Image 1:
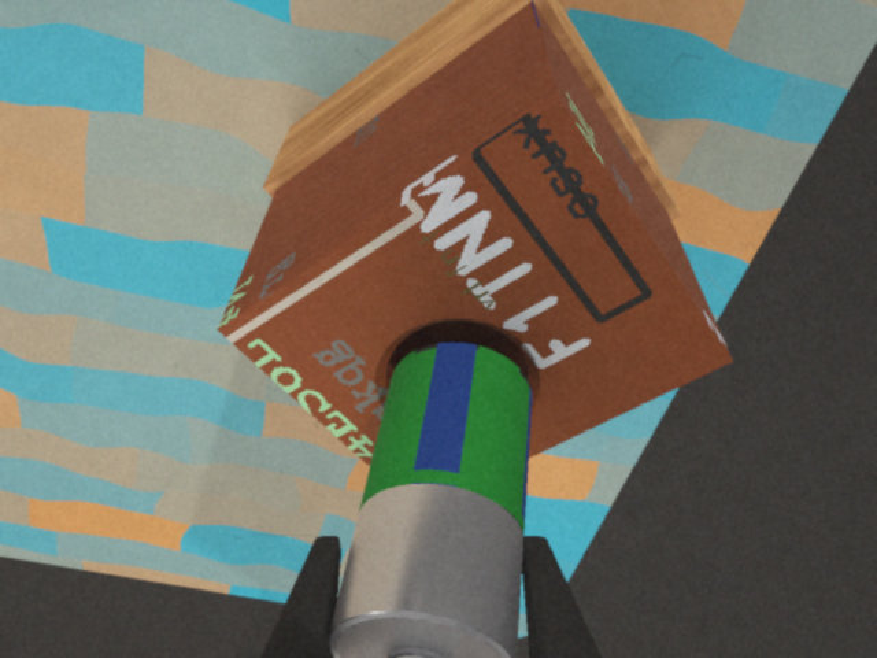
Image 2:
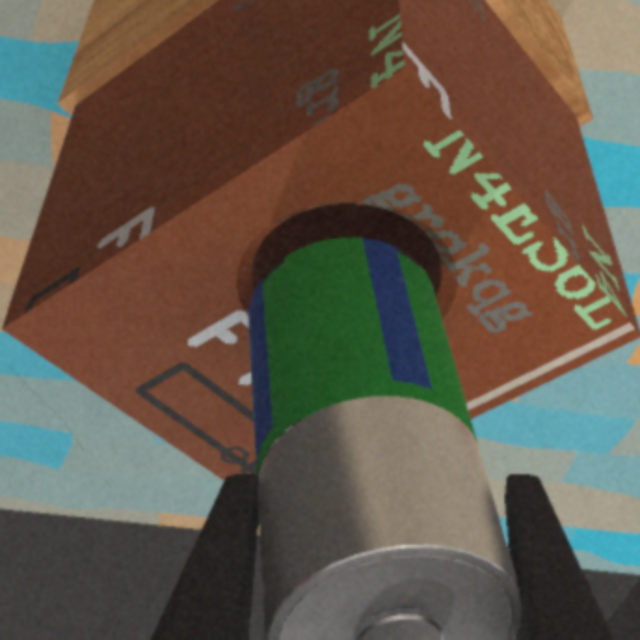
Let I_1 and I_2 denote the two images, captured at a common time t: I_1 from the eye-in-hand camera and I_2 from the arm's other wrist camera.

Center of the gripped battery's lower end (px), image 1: (461, 392)
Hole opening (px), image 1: (457, 385)
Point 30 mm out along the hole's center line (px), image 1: (456, 510)
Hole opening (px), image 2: (347, 286)

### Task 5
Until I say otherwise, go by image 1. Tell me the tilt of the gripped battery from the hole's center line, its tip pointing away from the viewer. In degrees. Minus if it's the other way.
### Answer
-6.1
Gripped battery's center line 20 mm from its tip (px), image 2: (360, 416)
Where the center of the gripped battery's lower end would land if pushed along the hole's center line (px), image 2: (342, 293)
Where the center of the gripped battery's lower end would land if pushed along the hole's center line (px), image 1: (461, 379)
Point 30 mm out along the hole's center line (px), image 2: (349, 465)

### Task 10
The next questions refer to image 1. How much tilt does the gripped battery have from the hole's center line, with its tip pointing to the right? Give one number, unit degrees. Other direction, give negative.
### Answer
6.2

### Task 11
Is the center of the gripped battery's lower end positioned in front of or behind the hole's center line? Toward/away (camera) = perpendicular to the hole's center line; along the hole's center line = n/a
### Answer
In front

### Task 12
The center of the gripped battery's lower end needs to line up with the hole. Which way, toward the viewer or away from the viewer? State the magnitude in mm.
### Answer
1 mm away
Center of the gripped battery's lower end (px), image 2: (342, 312)
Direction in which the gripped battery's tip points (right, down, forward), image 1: [0.14, -0.68, 0.72]
